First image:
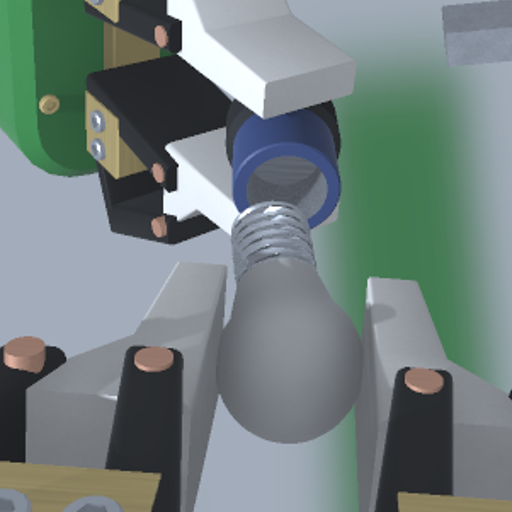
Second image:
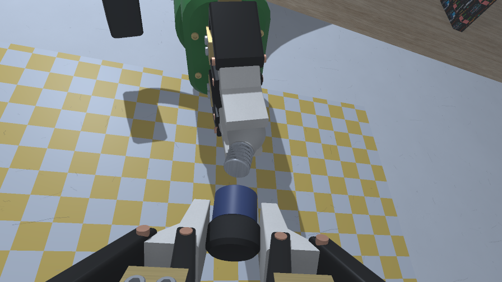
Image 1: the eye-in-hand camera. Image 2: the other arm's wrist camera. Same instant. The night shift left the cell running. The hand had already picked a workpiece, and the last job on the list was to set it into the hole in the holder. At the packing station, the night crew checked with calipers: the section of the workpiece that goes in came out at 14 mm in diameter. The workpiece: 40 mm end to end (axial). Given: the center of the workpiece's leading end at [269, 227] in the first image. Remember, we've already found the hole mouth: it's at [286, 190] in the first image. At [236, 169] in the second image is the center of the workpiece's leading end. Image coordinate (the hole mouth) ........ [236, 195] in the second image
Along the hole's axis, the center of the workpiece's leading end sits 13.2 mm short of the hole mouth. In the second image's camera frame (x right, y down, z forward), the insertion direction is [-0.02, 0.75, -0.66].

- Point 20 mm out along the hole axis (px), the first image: [291, 256]
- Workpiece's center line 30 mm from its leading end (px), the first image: [291, 371]
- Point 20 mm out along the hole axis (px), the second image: [238, 163]
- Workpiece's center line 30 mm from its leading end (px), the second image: [247, 131]
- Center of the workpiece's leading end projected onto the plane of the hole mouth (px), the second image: [234, 191]
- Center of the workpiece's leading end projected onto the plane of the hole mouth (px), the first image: [267, 186]
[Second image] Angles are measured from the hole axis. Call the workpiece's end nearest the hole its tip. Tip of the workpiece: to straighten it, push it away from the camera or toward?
Away
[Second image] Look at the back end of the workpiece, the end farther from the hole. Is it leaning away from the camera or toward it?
Away
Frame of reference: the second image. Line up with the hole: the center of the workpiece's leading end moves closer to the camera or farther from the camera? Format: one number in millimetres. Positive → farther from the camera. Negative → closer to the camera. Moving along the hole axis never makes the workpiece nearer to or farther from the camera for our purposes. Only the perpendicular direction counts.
3.7
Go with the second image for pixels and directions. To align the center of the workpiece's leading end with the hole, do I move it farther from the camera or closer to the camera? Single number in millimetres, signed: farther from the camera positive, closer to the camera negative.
3.7
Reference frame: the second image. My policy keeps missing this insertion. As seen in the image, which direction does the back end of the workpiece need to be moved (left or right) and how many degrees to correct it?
Left, 9 degrees
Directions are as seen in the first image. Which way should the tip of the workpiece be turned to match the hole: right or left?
Right
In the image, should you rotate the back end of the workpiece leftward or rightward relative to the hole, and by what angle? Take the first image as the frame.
Leftward, 4°
